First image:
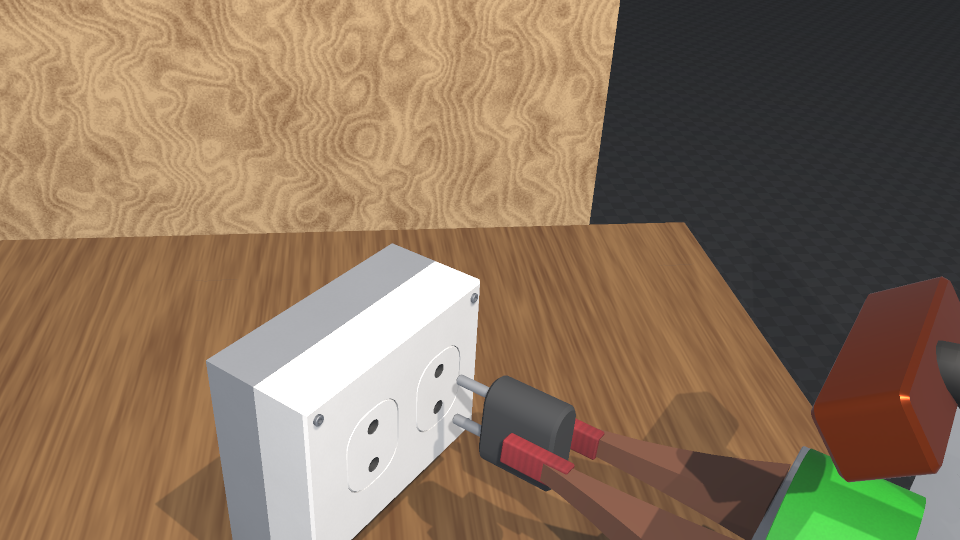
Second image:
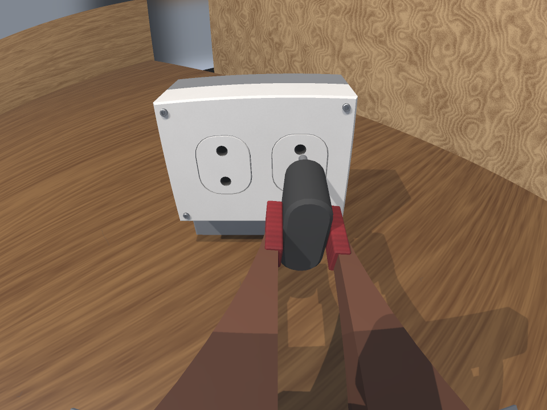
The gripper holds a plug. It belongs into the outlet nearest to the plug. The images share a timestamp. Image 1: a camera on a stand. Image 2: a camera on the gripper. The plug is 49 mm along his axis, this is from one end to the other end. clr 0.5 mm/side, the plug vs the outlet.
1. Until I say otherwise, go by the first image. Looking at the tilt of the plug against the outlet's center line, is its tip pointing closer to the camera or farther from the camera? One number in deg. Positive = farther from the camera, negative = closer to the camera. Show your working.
If it were straight, the plug would be seen about 65° from end-on
It's seen about 64° from end-on
Its back end leans 65 - 64 = 1° closer to the camera, so its tip points farther from the camera
Answer: 1
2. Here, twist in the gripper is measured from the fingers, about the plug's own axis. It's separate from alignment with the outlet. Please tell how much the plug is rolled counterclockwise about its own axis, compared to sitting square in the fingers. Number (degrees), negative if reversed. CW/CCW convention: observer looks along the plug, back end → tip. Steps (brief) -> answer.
Across its tip, its midline runs from (454, 422) to (459, 374)
Square in the fingers, that would run from (454, 422) to (459, 374)
So it's rolled about 0°
Answer: 0
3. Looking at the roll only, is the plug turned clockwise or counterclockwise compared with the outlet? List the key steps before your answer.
Across its tip, its midline runs from (454, 422) to (459, 374)
Matched to the outlet, that would run from (456, 420) to (457, 376)
So it's rolled about 6° clockwise
Answer: clockwise
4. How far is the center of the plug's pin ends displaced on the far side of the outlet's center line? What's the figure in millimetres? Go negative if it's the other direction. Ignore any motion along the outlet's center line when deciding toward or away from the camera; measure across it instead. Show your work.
The first image: tip at (456, 398), outlet at (438, 389)
The second image: tip at (300, 174), outlet at (299, 165)
Let g be the gap along the axis, d the offset away from the first image's camera, and s the offset downward in the first image
s ≈ 0.2 mm
In the first image it looks 8.3 mm out along the axis: 0.9 g + 0.44 d = 8.3
In the second image it looks -0.3 mm across the axis (right is positive): 0.6 d - 0.8 s = -0.3
Solving: g = 9.3 mm, d = -0.2 mm
Answer: -0.2
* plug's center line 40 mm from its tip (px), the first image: (541, 440)
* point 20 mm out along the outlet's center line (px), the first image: (479, 409)
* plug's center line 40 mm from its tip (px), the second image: (304, 225)
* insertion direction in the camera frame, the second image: [0.02, -0.61, 0.79]
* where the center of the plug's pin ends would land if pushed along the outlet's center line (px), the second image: (299, 165)
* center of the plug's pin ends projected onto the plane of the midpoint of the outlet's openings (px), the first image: (438, 389)
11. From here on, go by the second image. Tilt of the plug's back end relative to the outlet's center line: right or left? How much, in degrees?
left, 1 degree
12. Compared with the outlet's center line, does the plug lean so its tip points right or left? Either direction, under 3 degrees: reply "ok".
ok
